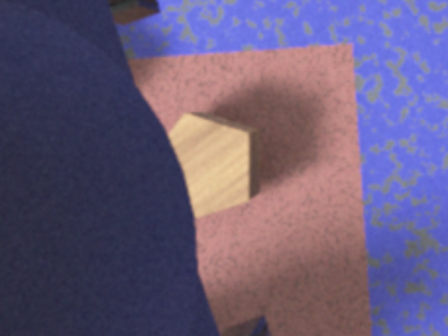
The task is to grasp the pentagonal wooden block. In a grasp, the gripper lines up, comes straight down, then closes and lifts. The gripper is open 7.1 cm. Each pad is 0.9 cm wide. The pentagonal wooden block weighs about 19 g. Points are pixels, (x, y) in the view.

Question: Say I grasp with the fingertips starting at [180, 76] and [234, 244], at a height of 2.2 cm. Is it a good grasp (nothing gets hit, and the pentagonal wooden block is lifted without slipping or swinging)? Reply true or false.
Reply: true
